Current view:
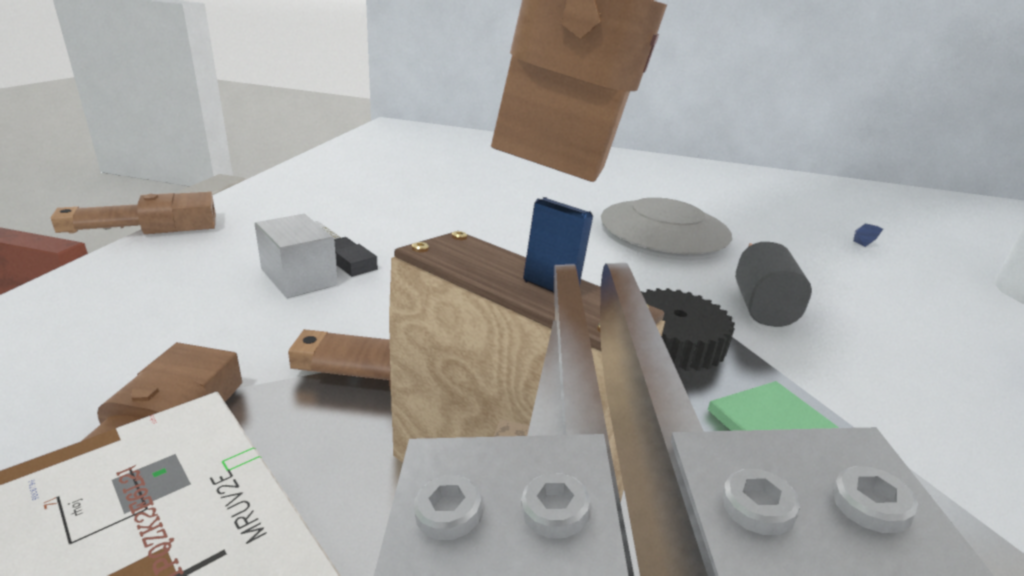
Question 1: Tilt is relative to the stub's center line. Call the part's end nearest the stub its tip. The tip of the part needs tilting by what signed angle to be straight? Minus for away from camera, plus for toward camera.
+5°
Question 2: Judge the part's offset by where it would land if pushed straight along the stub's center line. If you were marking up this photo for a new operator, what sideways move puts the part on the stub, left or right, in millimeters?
Right, 5.9 mm
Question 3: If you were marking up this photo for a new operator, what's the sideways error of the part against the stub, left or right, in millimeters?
Left, 5.9 mm
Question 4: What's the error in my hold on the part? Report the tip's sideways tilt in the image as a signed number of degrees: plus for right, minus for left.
-7°
